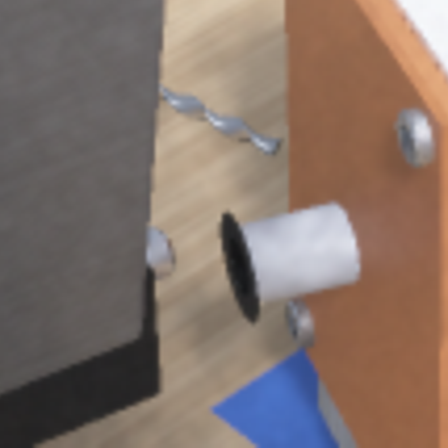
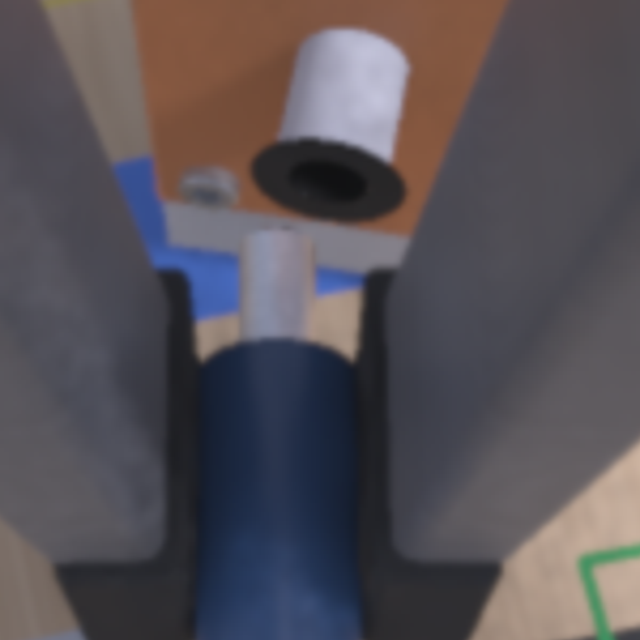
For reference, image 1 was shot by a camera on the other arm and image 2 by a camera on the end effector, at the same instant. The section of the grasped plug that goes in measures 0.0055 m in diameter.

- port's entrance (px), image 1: [239, 267]
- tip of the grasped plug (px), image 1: [167, 248]
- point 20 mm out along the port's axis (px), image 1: [62, 309]
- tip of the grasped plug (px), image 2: [276, 238]
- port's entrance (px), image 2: [328, 181]
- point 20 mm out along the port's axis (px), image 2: [281, 410]
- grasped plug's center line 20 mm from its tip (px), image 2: [277, 488]
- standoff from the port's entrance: 7 mm
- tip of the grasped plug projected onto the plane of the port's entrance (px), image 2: [293, 158]
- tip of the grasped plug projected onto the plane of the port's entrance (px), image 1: [230, 233]
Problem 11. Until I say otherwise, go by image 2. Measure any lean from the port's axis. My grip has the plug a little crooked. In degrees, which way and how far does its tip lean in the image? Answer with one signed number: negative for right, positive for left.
10.3°
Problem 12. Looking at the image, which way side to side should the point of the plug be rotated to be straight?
Right
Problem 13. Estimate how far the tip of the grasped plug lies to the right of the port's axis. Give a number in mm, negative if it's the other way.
-3
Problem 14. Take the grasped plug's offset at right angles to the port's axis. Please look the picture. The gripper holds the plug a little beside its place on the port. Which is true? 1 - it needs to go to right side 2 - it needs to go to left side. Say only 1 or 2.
1
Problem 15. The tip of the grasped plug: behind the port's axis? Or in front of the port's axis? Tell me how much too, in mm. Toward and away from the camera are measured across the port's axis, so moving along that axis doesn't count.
2 mm in front
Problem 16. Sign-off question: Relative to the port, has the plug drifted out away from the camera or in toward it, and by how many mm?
In toward the camera, 2 mm
